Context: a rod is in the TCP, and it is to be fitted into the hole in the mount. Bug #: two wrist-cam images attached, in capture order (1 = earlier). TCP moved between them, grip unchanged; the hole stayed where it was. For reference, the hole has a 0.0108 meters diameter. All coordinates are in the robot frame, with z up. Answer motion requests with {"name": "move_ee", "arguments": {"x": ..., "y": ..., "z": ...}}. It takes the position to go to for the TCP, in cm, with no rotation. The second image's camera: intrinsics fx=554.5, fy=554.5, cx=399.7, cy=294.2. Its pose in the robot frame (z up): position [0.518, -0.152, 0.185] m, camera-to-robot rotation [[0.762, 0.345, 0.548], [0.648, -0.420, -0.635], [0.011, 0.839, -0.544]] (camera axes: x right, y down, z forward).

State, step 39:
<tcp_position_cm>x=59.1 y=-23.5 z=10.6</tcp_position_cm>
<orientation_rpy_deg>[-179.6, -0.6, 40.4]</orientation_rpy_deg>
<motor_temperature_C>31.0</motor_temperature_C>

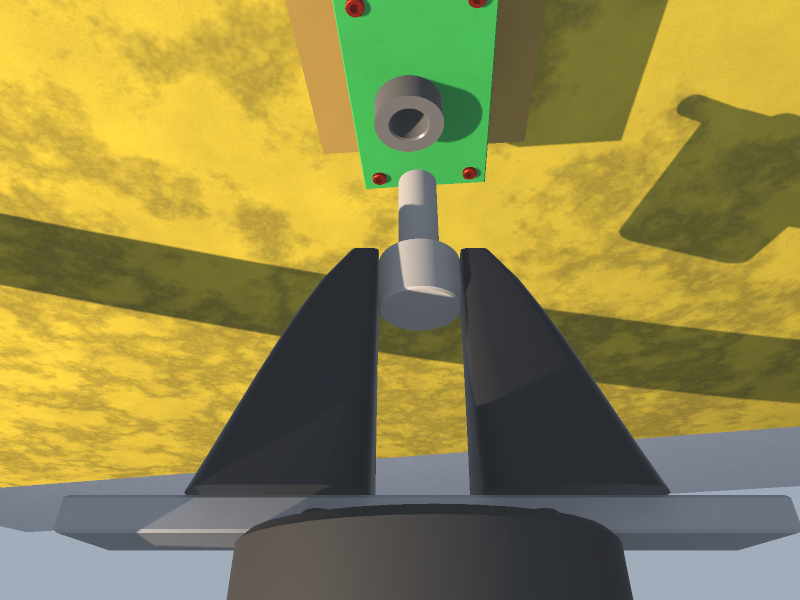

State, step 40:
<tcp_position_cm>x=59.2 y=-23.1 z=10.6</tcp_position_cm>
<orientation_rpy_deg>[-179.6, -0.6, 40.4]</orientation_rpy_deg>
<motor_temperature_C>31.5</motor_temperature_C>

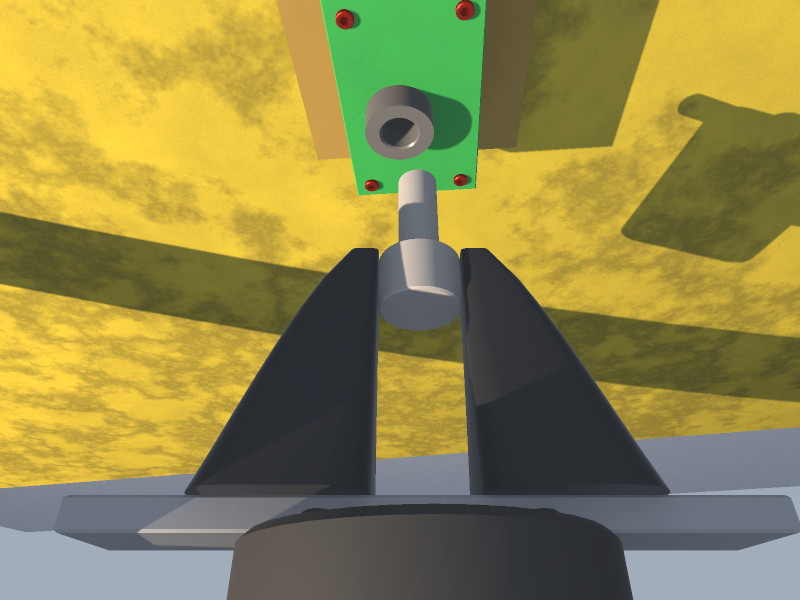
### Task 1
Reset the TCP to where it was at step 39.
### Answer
{"name": "move_ee", "arguments": {"x": 59.1, "y": -23.5, "z": 10.6}}
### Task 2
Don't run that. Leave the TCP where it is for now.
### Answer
{"name": "move_ee", "arguments": {"x": 59.2, "y": -23.1, "z": 10.6}}
